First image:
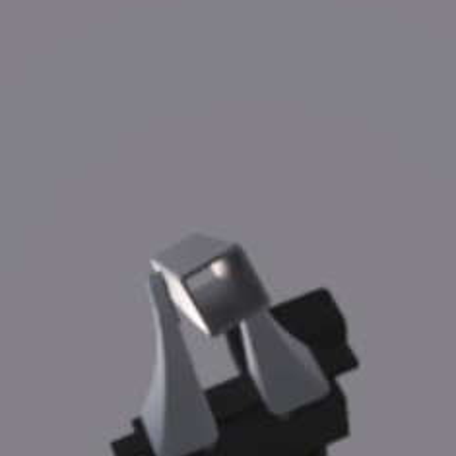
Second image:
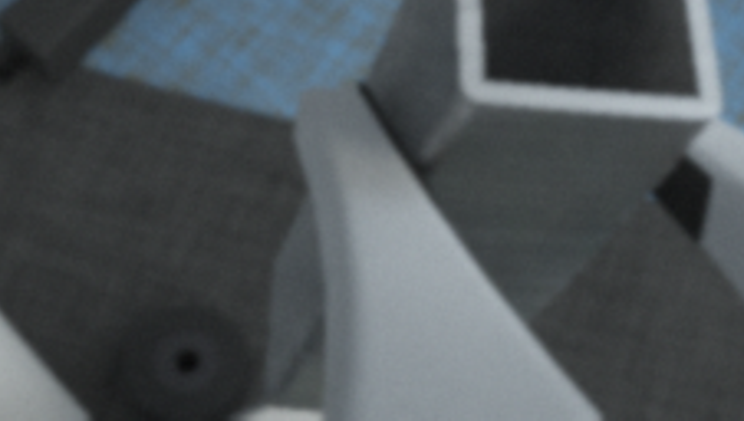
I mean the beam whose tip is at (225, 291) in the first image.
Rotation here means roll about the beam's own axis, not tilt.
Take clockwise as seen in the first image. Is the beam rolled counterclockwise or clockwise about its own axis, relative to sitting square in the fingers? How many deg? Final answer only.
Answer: 8 degrees counterclockwise
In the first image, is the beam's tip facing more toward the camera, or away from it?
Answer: Toward
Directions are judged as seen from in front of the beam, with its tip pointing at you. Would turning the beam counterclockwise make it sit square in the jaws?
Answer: No
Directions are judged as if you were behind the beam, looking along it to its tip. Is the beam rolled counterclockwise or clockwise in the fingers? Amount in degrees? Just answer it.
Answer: 8 degrees clockwise
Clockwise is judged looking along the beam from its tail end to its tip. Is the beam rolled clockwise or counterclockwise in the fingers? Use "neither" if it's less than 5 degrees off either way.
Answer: Clockwise
